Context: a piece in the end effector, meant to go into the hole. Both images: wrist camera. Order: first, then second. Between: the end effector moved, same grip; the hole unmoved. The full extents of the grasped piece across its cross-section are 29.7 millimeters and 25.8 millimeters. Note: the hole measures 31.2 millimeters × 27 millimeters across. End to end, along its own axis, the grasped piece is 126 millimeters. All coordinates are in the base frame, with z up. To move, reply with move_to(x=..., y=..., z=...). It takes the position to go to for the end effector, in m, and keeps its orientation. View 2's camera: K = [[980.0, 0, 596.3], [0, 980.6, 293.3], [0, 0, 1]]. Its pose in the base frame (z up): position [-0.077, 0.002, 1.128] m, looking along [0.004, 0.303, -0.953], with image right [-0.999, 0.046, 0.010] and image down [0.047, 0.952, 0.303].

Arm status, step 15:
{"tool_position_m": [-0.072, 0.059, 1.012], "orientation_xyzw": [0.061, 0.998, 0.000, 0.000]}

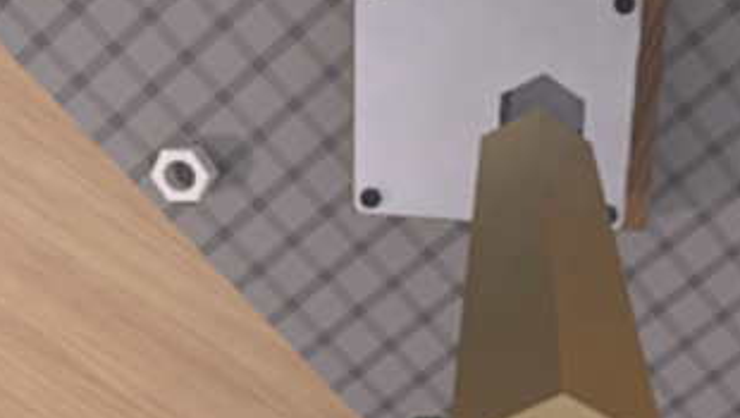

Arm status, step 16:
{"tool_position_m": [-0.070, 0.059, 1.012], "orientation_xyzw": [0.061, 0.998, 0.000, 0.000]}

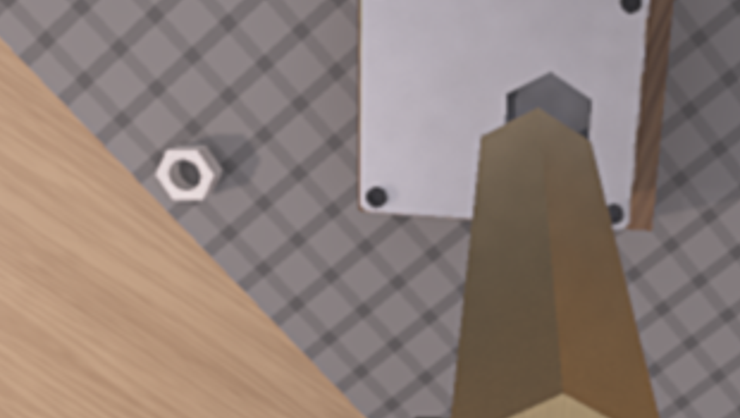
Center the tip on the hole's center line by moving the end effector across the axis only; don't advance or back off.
move_to(x=-0.070, y=0.059, z=1.012)
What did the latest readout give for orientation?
[0.061, 0.998, 0.000, 0.000]
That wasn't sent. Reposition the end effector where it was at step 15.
move_to(x=-0.072, y=0.059, z=1.012)
